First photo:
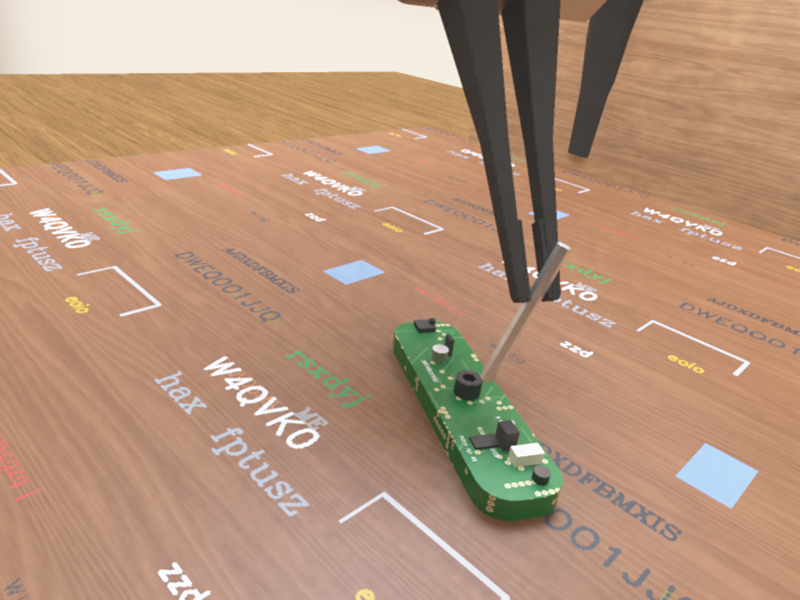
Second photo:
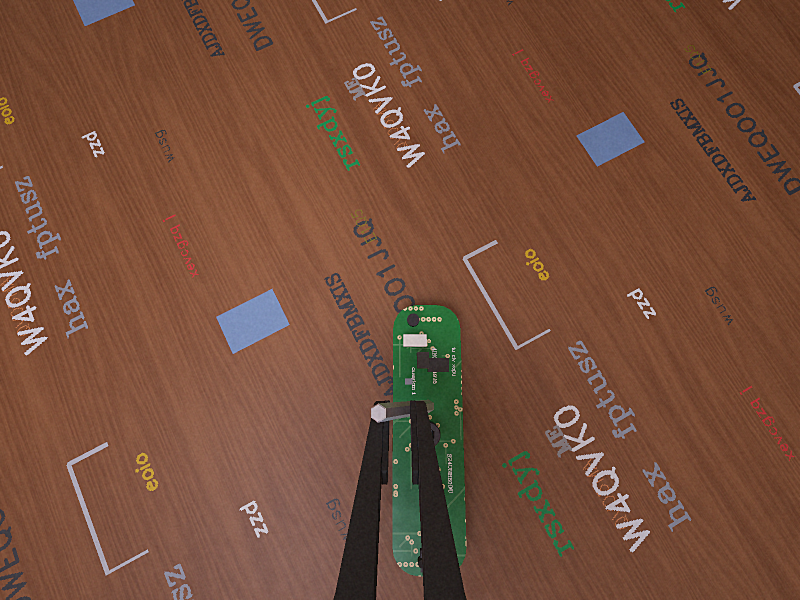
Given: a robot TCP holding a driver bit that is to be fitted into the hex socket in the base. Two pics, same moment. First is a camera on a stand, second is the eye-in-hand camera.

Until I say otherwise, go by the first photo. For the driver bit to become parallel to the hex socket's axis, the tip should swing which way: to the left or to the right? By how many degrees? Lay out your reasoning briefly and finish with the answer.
Tip at (485, 379)
50 mm back along its center line: (553, 265)
If it were straight, that would be at (511, 257)
The difference has a component of 43.1 px to the right
At about 2.98 px/mm, that's 43.1 / 2.98 = 14.5 mm
Its back end leans asin(14.5 / 50) = 17° that way, so its tip points to the left
So: Right, 17°
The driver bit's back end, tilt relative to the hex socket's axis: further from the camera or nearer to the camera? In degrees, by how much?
Further, 8°
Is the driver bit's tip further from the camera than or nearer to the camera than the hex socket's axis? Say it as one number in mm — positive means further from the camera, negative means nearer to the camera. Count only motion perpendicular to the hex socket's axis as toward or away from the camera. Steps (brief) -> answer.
Tip at (485, 379), hex socket at (469, 377)
Gap along the axis ≈ 7.5 mm
Pushed straight in, it lands at (482, 396)
Its miss has a component of 15.6 px nearer to the camera
Scale that way ≈ 1.44 px/mm
Offset = 15.6 / 1.44 = 10.8 mm
So: -10.8
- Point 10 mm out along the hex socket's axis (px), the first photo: (473, 356)
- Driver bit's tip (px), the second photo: (429, 406)
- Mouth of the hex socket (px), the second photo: (428, 435)
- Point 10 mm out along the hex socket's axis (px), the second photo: (429, 438)
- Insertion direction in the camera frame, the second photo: [0.00, 0.19, 0.98]
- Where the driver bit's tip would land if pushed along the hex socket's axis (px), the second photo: (427, 405)
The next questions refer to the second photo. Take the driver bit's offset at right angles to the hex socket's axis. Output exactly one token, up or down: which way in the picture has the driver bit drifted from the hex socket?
up
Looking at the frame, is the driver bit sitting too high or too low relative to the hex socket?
Too high
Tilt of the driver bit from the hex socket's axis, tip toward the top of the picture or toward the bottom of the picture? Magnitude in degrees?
Down, 2°
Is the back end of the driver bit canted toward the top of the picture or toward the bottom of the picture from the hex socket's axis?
Up
